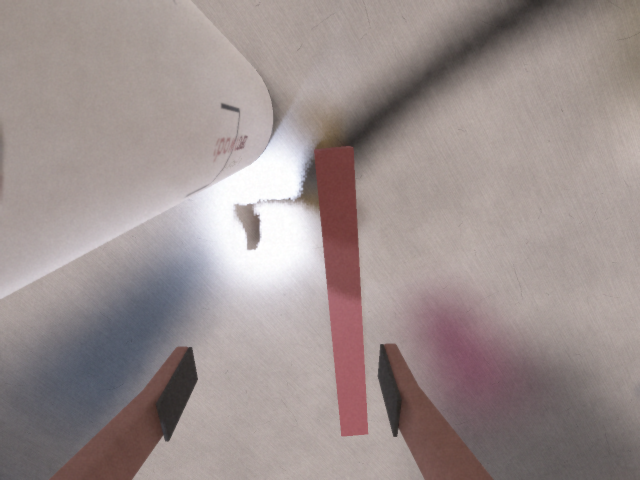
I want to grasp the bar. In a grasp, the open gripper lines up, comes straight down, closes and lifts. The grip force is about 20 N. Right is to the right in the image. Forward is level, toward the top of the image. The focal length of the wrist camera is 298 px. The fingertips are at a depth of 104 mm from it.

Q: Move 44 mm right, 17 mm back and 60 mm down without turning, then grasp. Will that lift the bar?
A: Yes.
